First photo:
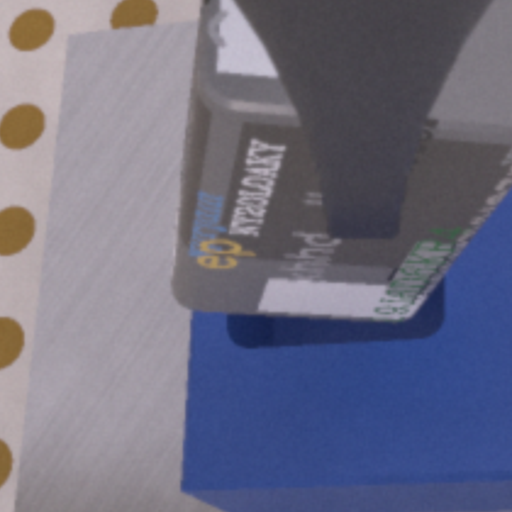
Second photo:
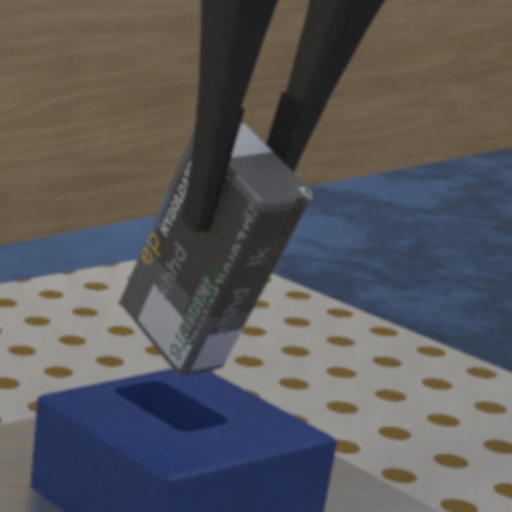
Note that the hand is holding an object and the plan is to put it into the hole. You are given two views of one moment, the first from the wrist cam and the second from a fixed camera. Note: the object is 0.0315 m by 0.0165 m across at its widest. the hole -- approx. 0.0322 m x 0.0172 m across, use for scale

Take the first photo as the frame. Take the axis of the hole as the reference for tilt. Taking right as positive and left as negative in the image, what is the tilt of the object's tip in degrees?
-22°
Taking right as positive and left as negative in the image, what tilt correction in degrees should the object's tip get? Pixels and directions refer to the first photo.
22°
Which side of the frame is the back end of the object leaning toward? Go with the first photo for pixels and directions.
Right
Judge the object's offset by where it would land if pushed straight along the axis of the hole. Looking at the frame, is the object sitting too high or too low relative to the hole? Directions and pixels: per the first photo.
Too low
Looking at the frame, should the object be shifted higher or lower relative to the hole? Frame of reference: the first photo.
Higher
